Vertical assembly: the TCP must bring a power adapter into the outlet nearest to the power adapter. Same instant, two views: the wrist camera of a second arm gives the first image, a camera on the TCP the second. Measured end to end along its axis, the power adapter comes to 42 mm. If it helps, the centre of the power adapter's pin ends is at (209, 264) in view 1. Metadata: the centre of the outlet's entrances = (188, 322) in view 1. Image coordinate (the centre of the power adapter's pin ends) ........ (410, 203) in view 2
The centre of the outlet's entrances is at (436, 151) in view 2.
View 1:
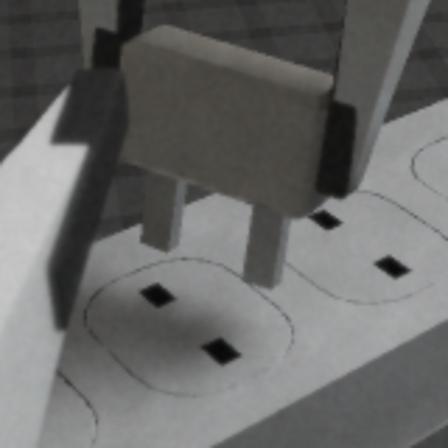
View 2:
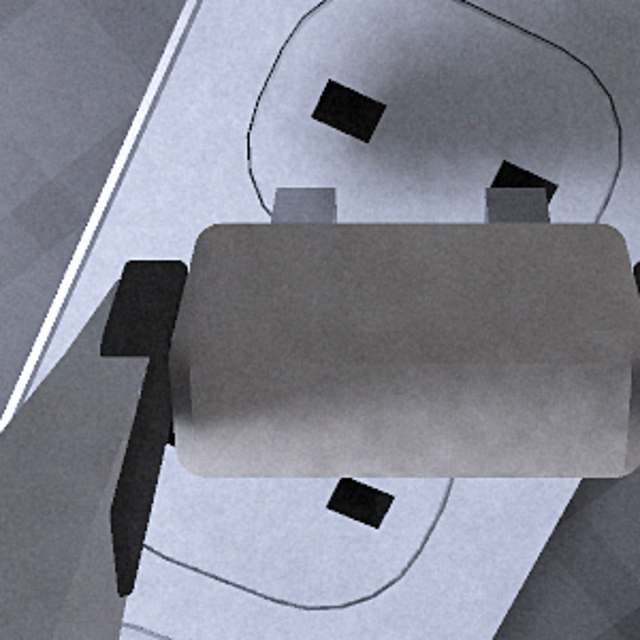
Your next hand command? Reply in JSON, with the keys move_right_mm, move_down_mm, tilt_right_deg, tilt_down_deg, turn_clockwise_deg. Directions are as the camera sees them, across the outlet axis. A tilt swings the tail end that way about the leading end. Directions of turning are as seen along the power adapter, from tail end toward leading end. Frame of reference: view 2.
{"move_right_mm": 4.0, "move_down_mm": -2.1, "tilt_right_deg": 4, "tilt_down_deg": -10, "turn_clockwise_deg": 26}
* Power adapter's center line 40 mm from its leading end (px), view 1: (236, 68)
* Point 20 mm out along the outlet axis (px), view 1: (184, 237)
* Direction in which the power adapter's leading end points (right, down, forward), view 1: [-0.17, 0.91, 0.37]
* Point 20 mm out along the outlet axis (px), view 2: (453, 199)
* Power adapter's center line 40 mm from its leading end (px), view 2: (410, 406)
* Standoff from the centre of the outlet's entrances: 13.8 mm
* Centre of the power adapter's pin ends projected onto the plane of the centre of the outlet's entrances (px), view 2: (401, 170)
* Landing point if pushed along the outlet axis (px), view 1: (211, 322)
